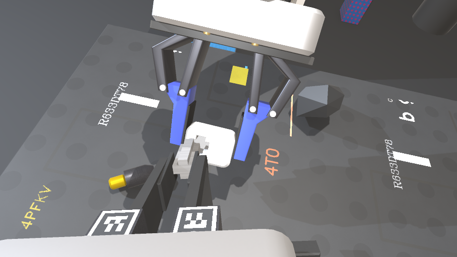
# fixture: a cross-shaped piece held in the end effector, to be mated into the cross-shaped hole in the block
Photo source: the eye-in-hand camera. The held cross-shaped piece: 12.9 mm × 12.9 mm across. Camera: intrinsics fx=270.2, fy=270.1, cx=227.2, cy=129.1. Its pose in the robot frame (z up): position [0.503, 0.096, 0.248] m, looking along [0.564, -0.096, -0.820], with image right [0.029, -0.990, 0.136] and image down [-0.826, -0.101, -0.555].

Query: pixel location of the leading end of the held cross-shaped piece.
[190, 147]
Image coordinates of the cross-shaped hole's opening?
[199, 145]
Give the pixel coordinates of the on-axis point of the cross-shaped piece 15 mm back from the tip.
[187, 158]
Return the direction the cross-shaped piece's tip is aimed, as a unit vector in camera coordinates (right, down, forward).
[0.01, -0.40, 0.92]
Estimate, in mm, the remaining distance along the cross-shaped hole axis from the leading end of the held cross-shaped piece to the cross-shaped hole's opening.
28.0 mm
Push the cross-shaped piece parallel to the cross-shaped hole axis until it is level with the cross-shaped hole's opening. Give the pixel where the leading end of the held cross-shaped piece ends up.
[198, 135]
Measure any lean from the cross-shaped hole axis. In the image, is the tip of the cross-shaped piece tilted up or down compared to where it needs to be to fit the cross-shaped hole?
up
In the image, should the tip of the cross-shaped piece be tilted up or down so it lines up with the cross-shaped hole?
down
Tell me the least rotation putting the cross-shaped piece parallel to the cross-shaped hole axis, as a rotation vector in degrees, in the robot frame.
[-2, 8, -5]
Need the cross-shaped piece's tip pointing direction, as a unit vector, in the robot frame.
[0.85, -0.06, -0.53]
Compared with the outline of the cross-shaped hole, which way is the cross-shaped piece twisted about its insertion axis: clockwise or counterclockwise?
It's twisted counterclockwise.
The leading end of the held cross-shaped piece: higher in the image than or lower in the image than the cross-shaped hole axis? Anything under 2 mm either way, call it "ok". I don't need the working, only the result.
higher
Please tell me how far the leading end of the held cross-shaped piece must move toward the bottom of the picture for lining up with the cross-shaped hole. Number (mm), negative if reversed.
+7.8
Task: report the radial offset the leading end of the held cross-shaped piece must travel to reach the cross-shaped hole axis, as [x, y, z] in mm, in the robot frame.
[-5.1, -1.3, -5.7]
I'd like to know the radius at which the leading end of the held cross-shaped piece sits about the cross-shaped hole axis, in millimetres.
7.8
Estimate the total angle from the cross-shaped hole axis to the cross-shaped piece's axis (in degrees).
9.6
